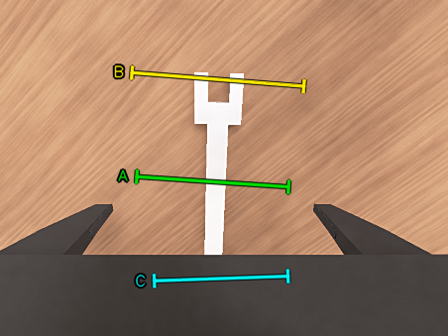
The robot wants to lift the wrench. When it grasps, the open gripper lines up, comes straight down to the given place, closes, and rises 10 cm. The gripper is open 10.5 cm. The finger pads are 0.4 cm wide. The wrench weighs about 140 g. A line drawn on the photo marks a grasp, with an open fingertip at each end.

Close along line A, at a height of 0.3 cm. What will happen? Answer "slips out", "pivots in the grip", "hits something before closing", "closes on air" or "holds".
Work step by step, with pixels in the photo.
Open fingertips: [136, 176] and [288, 186]
Way in: clear.
The fingers overlap it by 0.5 cm from their tips.
Width at the pads: 1.2 cm
Once gripped, the pads press on it head-on.
Weight: about 140 g
Center of mass: [215, 182], 0.0 cm horizontally from the middle of where it's gripped
The pads can hold that.
Answer: holds
